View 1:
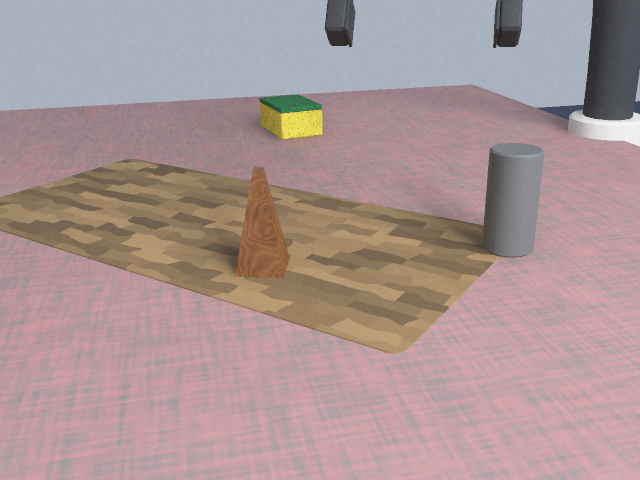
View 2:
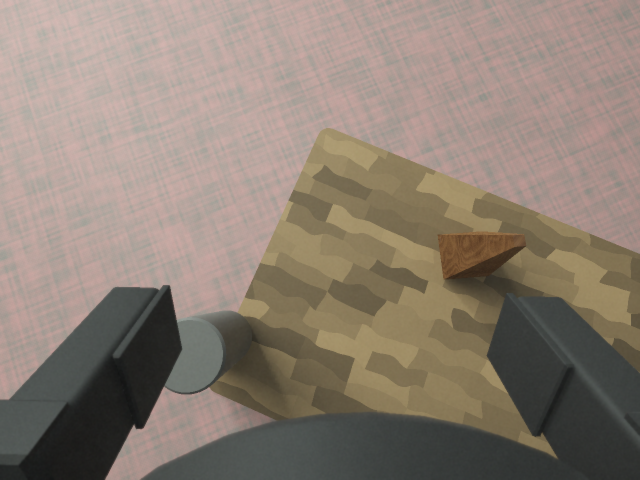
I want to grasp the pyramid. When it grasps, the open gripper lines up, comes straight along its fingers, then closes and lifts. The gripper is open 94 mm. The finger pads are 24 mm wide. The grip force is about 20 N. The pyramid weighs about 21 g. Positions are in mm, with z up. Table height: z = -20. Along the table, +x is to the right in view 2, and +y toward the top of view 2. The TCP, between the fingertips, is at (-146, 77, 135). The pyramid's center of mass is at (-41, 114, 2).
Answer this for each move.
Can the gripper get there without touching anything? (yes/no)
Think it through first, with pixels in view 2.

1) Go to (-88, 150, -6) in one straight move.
Path of the gripper's tip: (336, 321) to (403, 203)
Height above the table: 155 mm to 14 mm
After 108 mm, a finger hits the pyramid at (497, 245).
Answer: no
